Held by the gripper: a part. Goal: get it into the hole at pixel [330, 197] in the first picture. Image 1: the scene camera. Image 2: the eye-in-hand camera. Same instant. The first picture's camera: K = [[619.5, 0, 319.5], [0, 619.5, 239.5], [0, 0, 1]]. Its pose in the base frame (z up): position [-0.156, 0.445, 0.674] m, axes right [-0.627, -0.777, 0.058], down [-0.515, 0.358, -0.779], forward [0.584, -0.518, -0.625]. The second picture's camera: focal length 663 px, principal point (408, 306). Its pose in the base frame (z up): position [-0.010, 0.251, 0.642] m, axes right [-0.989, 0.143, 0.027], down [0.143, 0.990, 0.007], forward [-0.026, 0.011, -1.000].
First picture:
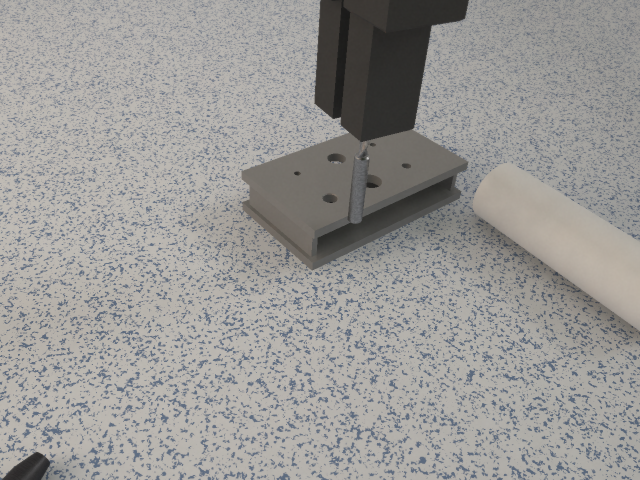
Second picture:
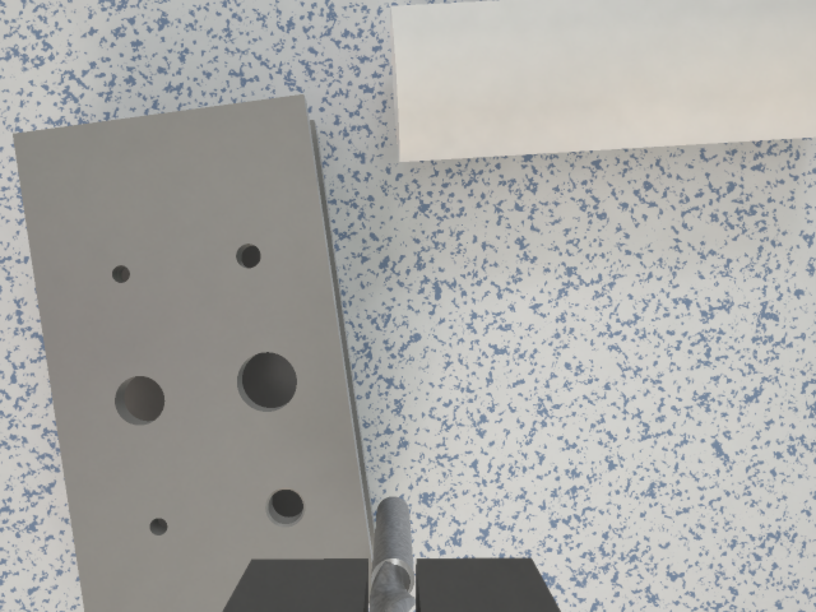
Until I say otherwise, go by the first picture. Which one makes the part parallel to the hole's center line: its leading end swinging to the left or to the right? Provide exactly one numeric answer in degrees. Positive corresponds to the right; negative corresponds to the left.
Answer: 0
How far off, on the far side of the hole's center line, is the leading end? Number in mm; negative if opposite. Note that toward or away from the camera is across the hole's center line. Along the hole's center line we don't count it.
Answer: -17
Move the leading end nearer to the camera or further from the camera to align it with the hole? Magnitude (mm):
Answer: further, 17 mm
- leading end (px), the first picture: (354, 220)
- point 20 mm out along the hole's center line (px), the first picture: (333, 160)
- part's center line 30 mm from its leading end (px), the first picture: (361, 160)
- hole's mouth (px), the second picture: (285, 507)
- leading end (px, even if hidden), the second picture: (392, 511)
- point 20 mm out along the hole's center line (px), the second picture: (266, 545)
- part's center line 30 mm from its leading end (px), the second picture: (392, 575)
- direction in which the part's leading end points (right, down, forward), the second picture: [-0.02, 0.00, 1.00]
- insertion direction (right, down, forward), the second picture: [-0.03, -0.01, 1.00]
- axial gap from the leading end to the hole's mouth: 2 mm
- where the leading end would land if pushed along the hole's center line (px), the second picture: (392, 509)
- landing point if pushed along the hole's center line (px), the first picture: (354, 223)
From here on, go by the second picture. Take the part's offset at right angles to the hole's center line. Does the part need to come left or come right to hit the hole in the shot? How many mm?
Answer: Left, 20 mm
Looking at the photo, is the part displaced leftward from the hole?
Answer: No
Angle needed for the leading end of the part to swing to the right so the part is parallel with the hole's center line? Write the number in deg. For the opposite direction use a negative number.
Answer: 0
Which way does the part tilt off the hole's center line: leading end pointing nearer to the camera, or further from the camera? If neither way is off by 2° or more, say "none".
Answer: none
